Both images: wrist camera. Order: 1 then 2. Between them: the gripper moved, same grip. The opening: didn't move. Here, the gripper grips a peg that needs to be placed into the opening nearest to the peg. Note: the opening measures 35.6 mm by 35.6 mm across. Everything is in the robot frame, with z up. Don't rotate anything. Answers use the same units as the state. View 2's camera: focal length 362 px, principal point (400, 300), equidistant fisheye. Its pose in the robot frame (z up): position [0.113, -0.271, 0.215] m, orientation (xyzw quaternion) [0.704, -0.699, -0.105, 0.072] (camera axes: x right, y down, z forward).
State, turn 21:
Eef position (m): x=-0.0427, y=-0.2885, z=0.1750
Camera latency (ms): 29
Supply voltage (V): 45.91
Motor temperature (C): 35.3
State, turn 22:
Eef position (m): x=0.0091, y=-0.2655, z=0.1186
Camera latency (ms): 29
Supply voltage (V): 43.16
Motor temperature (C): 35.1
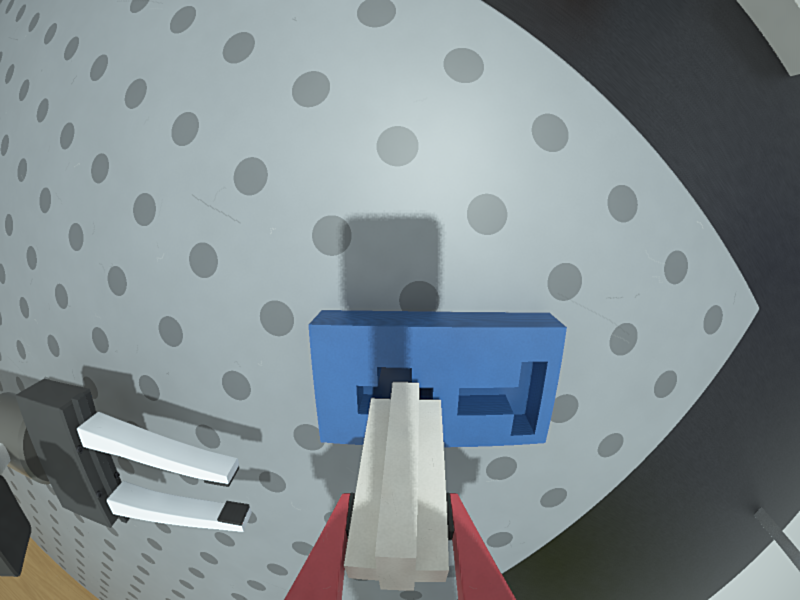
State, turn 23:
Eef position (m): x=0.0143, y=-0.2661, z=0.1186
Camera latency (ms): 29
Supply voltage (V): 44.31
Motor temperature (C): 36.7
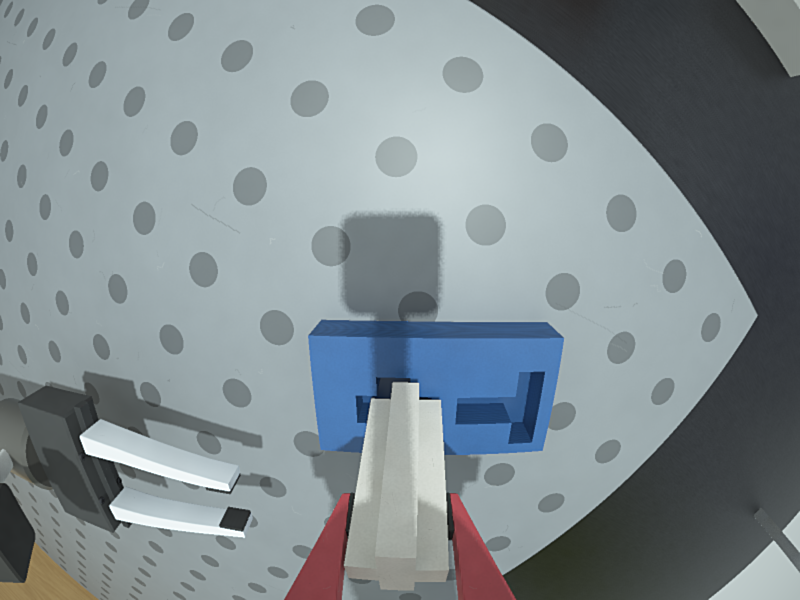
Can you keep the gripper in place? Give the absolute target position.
x=0.0143, y=-0.2661, z=0.1186
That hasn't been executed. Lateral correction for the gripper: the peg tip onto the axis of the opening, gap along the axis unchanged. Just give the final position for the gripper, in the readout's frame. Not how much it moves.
x=0.0108, y=-0.2601, z=0.1186
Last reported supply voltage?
44.31 V
